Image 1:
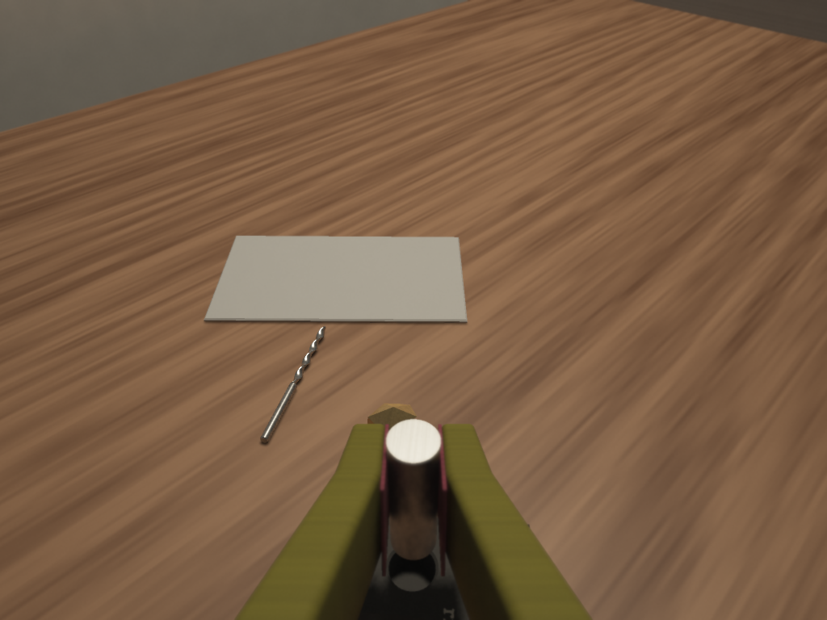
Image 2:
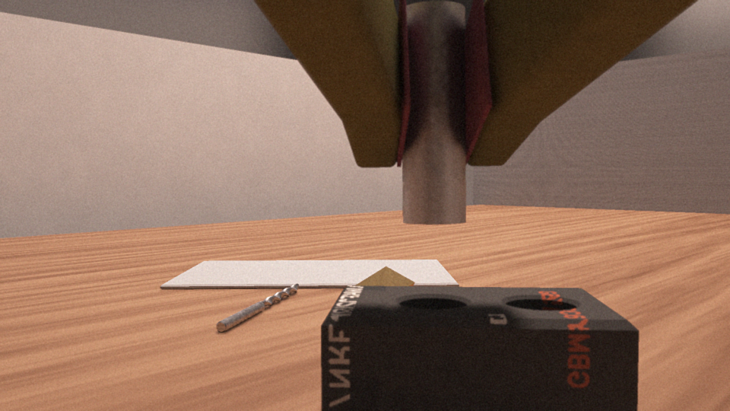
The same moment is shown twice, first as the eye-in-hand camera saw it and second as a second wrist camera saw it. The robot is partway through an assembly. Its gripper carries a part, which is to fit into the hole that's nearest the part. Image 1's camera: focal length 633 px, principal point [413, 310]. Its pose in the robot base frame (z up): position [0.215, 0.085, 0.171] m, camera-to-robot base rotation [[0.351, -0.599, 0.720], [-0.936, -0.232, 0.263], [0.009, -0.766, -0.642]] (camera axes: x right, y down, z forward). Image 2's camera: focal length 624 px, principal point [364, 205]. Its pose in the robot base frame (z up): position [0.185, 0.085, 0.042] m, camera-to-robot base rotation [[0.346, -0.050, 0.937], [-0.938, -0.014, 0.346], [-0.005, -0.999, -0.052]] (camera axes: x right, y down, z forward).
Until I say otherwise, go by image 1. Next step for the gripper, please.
It's lined up and straight, so slide it straight in.
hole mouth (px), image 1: [412, 566]
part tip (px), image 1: [413, 538]
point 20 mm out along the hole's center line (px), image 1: [412, 523]
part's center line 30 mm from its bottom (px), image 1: [413, 460]
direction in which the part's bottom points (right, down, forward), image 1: [0.00, 0.77, 0.64]
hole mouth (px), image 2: [433, 301]
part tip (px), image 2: [434, 222]
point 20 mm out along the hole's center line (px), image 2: [433, 187]
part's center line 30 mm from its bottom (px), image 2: [432, 48]
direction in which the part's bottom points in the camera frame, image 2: [0.01, 1.00, 0.05]
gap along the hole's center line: 13.9 mm
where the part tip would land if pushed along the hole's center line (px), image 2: [434, 301]
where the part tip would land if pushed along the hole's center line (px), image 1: [412, 567]
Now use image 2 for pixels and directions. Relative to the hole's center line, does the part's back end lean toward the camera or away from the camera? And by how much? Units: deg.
0 degrees
